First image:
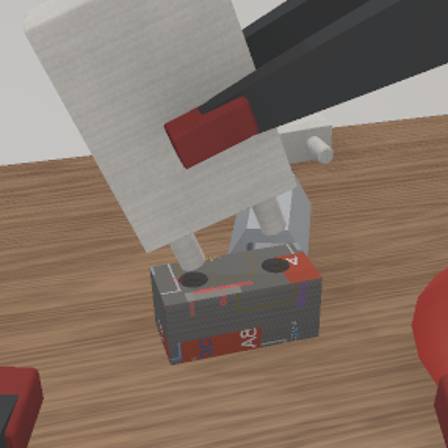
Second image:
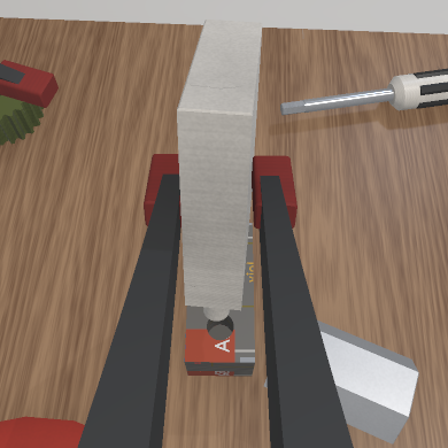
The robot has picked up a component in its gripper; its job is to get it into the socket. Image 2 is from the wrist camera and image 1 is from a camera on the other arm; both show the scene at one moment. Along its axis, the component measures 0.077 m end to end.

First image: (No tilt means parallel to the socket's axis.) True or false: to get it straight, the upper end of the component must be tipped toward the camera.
False
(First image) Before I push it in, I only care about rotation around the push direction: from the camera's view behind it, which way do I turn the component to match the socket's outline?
Counterclockwise
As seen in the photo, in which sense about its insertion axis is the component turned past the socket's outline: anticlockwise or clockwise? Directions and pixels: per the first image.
clockwise
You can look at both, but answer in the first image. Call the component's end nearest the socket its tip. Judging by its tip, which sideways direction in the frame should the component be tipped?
Left
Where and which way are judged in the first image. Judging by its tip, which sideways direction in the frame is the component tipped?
Right
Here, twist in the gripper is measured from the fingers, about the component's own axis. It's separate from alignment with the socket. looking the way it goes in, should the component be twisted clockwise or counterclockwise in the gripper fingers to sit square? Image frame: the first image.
counterclockwise
